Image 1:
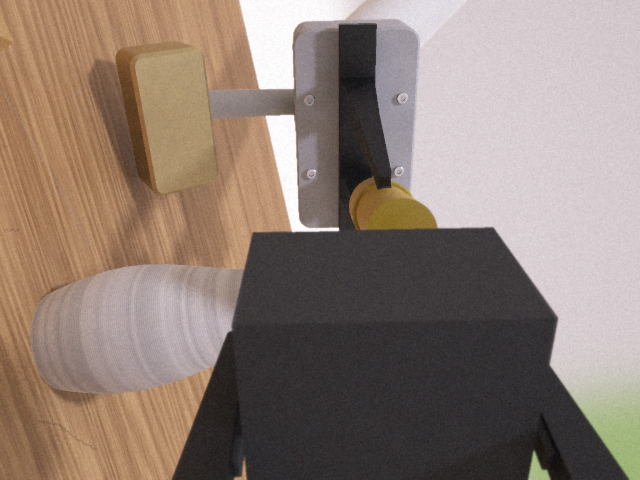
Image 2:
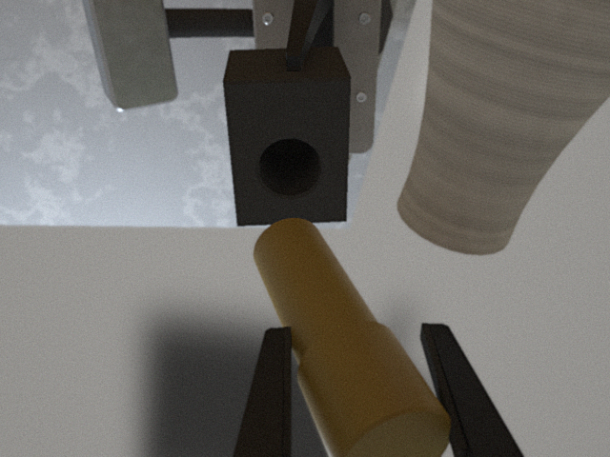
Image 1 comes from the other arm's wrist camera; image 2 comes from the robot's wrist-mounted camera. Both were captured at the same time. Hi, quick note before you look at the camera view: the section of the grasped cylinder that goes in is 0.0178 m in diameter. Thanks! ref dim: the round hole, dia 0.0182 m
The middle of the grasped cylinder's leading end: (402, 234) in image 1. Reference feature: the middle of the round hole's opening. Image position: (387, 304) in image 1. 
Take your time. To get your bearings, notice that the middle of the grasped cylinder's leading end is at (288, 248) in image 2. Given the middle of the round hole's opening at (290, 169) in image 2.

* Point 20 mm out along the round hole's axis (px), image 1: (377, 259)
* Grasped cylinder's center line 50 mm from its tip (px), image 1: (381, 209)
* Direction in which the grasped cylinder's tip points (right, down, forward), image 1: [0.00, 0.17, -0.98]
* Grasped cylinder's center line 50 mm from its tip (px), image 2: (371, 405)
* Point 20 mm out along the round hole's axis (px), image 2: (292, 203)
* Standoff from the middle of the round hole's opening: 30 mm
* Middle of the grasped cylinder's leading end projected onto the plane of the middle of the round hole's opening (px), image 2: (284, 191)
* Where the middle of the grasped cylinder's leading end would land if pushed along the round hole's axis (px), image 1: (423, 295)

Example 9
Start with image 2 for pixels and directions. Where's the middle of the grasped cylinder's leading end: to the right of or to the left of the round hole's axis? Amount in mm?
Left, 2 mm

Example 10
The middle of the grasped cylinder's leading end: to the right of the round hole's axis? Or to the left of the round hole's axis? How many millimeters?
Left, 2 mm

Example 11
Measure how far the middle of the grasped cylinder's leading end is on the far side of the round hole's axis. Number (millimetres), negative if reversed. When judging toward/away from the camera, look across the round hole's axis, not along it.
+7

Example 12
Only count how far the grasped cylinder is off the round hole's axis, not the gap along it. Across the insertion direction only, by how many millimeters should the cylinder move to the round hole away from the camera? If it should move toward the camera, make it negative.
-7 mm

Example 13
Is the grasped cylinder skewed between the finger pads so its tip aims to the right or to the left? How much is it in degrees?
Left, 17 degrees

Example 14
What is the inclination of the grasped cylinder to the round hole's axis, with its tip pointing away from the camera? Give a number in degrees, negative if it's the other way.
-1

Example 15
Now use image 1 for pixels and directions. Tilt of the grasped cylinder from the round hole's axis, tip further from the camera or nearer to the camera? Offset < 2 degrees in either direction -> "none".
Nearer

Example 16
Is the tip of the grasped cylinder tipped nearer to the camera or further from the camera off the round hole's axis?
Nearer
